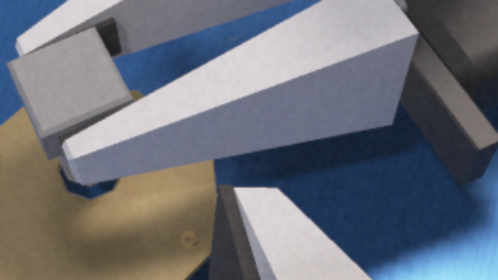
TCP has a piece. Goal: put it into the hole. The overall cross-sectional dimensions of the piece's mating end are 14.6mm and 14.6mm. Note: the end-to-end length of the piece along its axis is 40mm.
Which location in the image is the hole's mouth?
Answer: (90, 169)
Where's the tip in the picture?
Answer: (89, 159)
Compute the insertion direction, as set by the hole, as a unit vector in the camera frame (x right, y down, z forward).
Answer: [0.06, 0.53, 0.85]
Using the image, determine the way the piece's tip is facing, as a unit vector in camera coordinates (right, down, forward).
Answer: [0.13, 0.50, 0.86]
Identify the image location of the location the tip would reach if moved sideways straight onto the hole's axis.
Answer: (89, 158)
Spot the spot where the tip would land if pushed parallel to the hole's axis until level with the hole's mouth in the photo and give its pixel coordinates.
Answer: (90, 170)
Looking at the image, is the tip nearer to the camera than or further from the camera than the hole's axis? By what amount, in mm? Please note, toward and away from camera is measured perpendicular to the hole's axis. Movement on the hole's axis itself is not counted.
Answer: 0 mm
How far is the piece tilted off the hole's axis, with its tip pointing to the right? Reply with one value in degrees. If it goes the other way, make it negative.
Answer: +4
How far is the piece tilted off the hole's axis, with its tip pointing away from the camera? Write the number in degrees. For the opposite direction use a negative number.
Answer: +1
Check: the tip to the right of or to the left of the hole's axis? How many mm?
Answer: 0 mm
